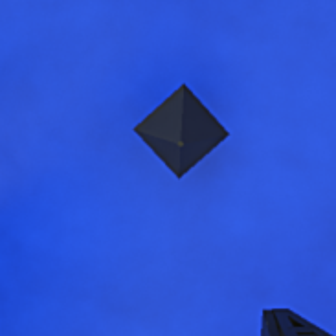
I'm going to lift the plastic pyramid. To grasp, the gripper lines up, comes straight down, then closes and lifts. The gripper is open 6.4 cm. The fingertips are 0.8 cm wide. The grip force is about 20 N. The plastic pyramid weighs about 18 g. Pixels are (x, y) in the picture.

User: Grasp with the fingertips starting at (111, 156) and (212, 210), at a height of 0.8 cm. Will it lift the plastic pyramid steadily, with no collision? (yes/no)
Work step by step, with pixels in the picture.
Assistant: Way in: clear.
Between the pads: nothing. They close 0.6 cm to the side of it.
Answer: no
